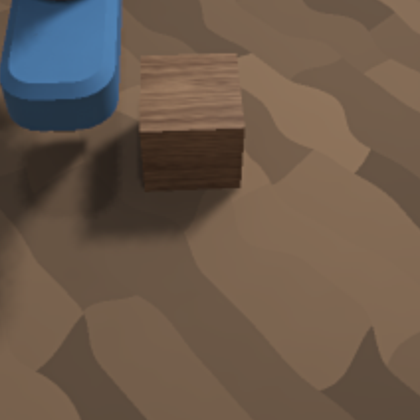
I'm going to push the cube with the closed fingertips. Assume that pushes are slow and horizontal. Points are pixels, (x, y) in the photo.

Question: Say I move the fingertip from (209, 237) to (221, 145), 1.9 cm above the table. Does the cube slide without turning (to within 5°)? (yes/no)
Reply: no
